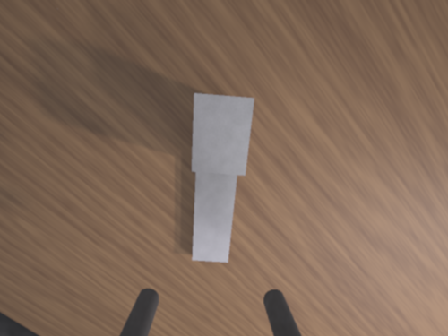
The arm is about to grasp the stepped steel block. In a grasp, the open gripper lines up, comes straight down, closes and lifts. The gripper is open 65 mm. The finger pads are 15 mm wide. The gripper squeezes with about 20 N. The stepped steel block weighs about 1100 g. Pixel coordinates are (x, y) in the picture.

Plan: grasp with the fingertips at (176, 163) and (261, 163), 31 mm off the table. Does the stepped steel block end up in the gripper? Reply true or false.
true
